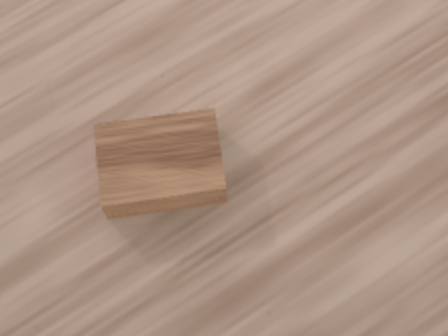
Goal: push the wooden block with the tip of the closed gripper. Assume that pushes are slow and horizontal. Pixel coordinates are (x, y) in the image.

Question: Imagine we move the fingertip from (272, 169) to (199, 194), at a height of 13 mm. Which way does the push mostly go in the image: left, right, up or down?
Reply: left

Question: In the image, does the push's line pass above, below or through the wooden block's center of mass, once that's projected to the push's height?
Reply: Below it

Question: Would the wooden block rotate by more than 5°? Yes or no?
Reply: Yes
